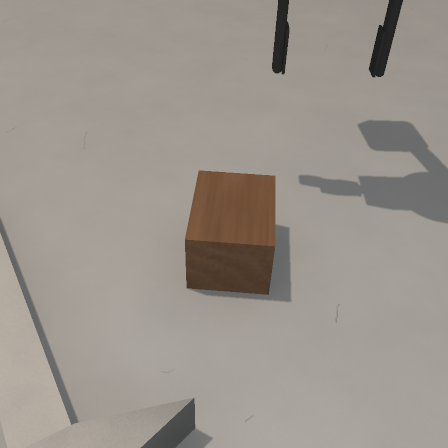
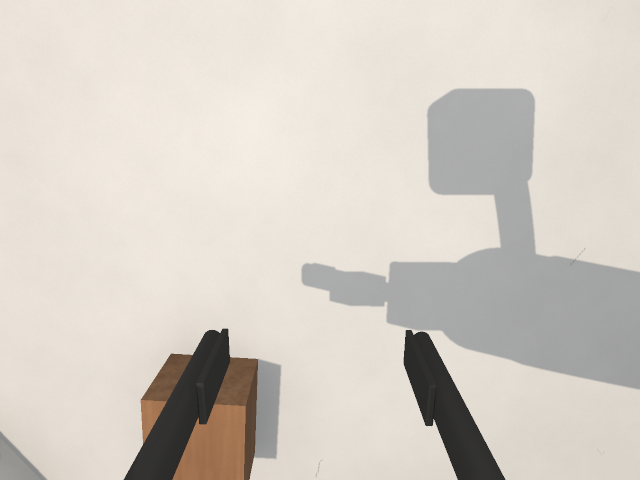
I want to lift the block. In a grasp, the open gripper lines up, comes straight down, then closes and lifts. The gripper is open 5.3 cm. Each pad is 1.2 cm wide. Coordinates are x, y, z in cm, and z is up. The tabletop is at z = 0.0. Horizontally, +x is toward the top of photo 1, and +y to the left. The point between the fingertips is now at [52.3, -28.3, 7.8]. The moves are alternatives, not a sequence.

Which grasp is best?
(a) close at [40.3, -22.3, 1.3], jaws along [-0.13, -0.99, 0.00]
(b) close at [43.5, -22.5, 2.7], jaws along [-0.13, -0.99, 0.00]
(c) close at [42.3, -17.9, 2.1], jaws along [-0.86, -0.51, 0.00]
(b)

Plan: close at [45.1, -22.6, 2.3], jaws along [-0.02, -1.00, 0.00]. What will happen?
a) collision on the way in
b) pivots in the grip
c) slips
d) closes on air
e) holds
e

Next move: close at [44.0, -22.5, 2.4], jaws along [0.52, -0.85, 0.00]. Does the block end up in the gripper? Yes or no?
No
